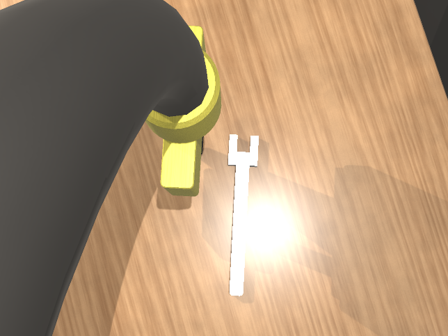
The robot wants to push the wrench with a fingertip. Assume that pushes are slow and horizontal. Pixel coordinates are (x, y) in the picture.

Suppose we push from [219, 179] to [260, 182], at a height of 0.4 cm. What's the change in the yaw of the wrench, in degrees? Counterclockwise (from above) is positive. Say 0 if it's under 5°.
-20
